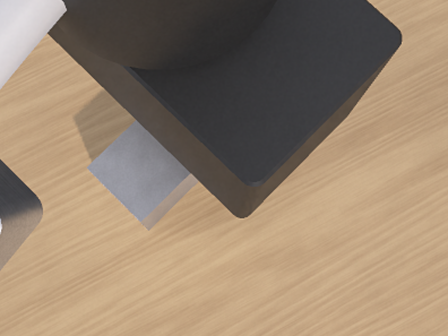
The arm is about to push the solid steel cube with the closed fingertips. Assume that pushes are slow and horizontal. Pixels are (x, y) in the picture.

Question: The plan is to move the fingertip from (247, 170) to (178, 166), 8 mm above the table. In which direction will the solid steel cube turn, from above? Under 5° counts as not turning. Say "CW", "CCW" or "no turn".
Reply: no turn
